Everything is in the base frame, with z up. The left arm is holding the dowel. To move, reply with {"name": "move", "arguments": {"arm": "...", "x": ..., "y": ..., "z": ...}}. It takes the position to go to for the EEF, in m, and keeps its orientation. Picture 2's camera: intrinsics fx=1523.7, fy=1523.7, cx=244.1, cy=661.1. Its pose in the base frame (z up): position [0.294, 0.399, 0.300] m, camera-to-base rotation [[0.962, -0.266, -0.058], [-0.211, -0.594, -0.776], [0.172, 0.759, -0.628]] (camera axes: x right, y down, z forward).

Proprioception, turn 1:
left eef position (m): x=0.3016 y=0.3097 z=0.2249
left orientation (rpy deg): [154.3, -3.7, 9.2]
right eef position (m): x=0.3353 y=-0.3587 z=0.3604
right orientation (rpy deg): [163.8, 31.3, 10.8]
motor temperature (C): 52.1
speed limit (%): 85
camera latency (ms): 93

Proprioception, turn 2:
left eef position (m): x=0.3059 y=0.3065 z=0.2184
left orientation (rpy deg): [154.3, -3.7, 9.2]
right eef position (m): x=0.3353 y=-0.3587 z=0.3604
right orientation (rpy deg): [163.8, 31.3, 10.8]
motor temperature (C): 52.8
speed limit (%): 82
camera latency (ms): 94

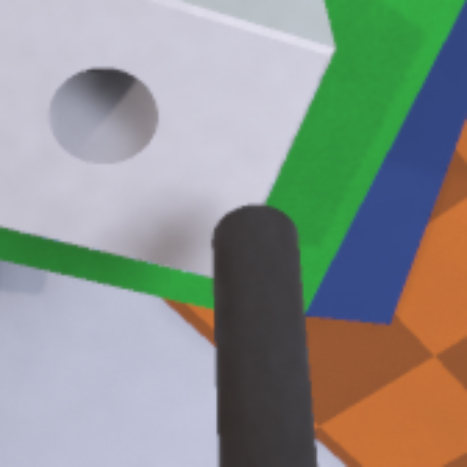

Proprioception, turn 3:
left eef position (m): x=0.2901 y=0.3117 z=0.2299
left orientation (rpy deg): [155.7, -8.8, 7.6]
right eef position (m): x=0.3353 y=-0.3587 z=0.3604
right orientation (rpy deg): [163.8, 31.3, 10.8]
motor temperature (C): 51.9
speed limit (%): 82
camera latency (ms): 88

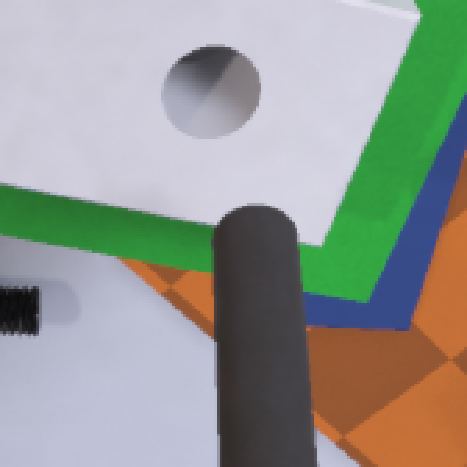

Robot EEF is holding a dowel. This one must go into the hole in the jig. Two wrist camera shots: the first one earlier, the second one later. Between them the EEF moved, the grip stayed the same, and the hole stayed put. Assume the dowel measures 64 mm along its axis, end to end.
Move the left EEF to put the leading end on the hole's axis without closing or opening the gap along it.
{"name": "move", "arguments": {"arm": "left", "x": 0.2900, "y": 0.3127, "z": 0.2299}}
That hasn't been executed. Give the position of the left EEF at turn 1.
x=0.3016 y=0.3097 z=0.2249
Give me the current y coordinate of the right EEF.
-0.3587 m
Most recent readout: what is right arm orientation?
[163.8, 31.3, 10.8]
